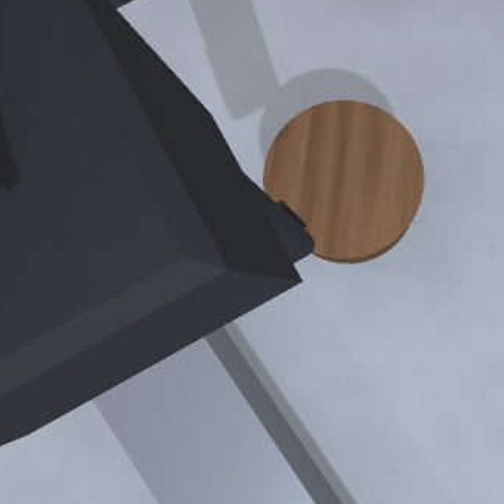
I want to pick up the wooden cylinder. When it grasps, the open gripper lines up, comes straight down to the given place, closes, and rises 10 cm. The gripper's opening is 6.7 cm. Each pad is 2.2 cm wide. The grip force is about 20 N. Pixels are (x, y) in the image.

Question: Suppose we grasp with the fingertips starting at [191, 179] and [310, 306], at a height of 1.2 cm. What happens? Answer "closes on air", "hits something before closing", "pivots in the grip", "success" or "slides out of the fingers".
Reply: closes on air
